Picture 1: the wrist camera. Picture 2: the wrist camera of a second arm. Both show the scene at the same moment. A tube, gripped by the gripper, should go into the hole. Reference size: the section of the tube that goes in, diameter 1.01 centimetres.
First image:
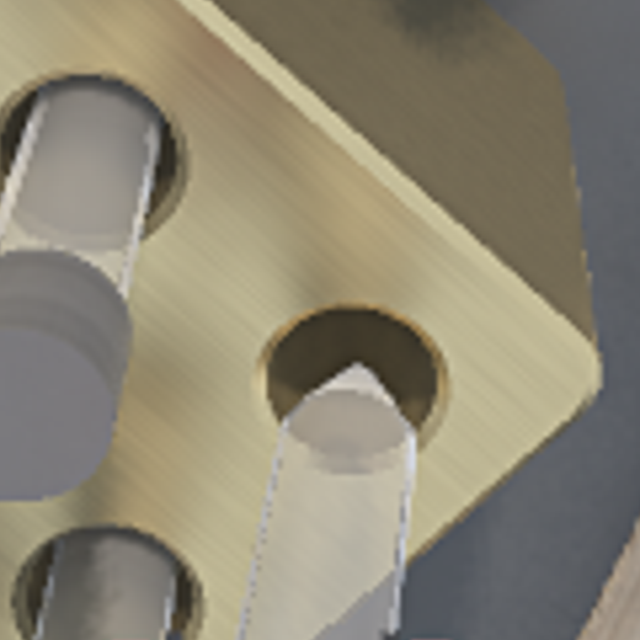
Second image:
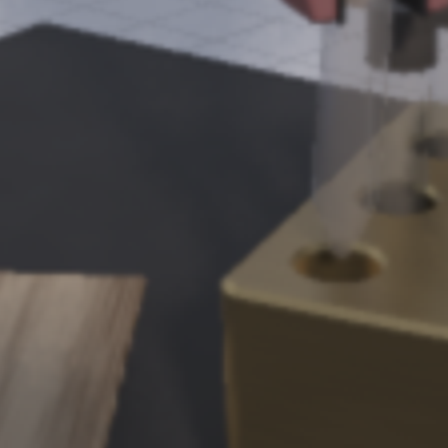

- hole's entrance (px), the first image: [351, 389]
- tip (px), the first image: [358, 380]
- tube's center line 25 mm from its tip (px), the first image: [324, 587]
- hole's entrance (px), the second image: [338, 261]
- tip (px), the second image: [341, 254]
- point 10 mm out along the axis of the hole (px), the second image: [339, 202]
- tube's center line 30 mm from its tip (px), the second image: [353, 65]
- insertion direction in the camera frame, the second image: [-0.03, 0.96, 0.28]
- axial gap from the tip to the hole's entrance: 2.3 mm
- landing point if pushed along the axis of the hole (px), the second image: [340, 267]
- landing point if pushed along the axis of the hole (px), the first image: [358, 363]
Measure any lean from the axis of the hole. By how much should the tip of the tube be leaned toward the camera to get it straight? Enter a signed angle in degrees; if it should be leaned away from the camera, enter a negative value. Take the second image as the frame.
-3°
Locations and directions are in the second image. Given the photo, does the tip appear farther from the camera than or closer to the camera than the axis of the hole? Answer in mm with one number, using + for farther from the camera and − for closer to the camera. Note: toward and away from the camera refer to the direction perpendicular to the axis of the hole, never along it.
-2.3
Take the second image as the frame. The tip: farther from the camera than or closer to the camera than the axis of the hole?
closer
